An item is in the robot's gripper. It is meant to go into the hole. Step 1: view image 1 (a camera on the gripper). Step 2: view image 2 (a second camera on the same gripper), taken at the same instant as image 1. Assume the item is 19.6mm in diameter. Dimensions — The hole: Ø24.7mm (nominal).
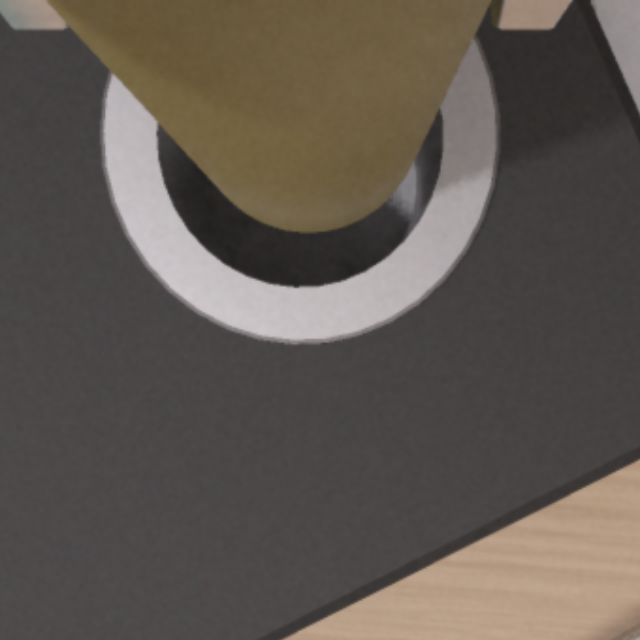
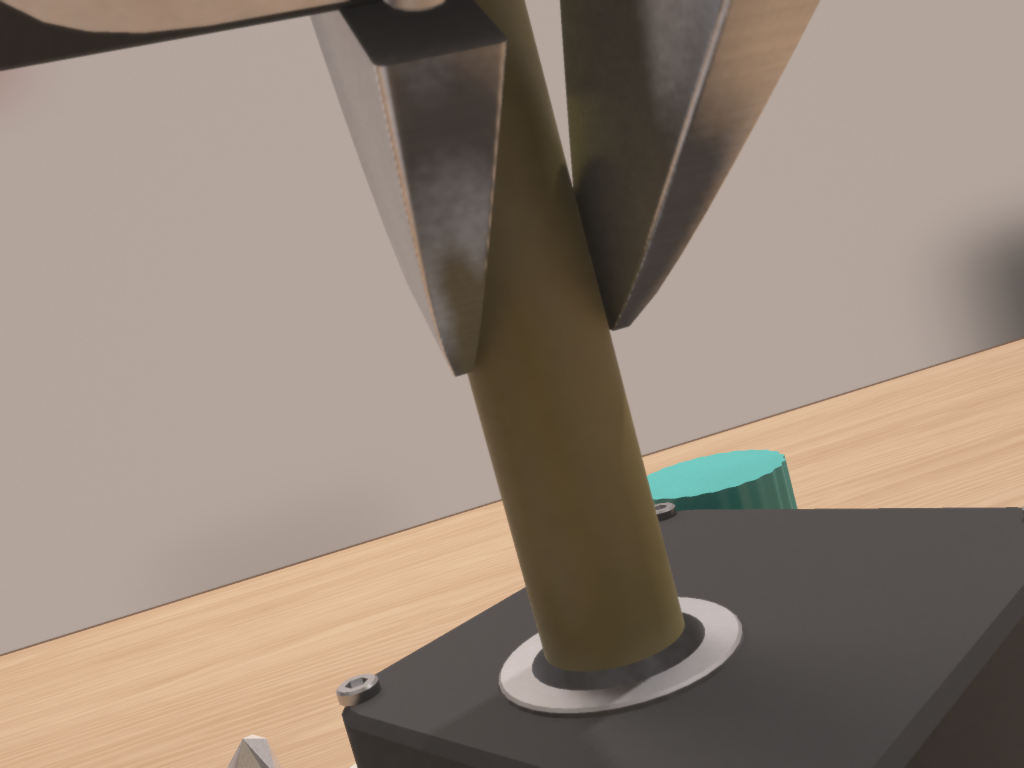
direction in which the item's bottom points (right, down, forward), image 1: [0.00, -0.20, 0.98]
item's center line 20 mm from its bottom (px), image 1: [300, 60]
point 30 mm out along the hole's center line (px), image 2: [562, 441]
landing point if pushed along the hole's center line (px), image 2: [618, 652]
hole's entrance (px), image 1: [300, 140]
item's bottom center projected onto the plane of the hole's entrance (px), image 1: [308, 116]

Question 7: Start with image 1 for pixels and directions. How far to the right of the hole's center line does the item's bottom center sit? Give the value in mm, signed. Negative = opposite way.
1

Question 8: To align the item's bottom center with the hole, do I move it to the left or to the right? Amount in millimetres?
1 mm left
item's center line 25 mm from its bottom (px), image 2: [567, 463]
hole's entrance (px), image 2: [617, 646]
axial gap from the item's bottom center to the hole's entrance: 2 mm
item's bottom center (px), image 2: [613, 637]
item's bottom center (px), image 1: [307, 111]

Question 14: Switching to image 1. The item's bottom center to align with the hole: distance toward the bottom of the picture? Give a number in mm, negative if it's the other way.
2

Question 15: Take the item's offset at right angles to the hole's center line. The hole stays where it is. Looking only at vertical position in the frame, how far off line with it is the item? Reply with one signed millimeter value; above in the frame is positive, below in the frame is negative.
+2 mm
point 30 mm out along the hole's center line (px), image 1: [284, 68]
